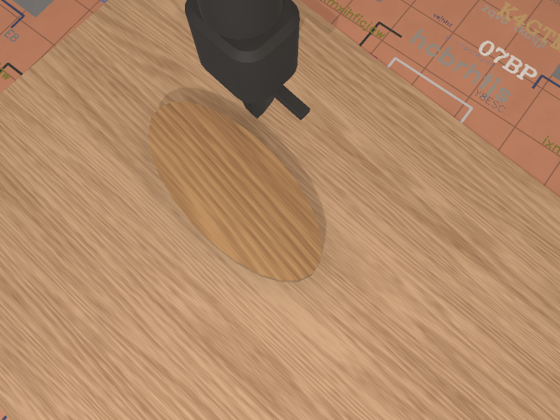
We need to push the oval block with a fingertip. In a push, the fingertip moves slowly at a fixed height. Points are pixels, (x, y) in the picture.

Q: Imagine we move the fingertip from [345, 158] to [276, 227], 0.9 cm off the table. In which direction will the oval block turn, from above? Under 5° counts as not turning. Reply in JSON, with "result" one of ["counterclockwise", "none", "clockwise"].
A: {"result": "clockwise"}
